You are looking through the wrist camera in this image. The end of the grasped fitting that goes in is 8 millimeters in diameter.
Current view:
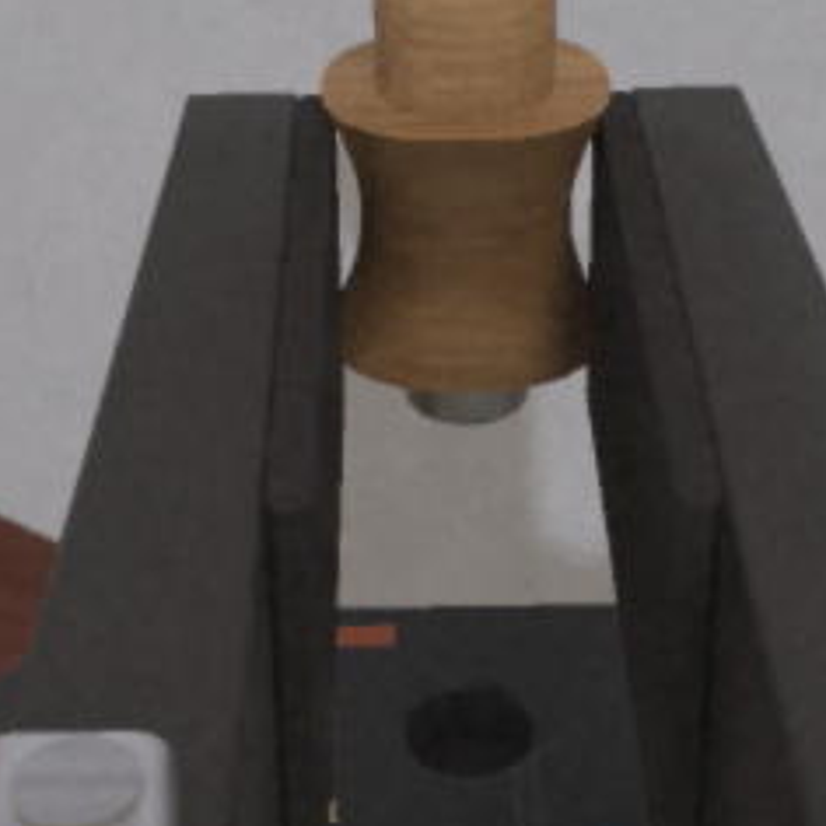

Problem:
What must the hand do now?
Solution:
It's lined up and straight, so slide it straight in.
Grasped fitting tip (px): [467, 392]
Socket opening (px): [469, 727]
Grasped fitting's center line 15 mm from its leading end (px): [465, 180]
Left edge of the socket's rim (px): [402, 726]
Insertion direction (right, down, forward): [0.01, 0.88, 0.47]
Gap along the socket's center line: 27.3 mm
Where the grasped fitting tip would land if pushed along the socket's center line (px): [468, 729]
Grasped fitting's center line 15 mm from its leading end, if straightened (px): [466, 180]
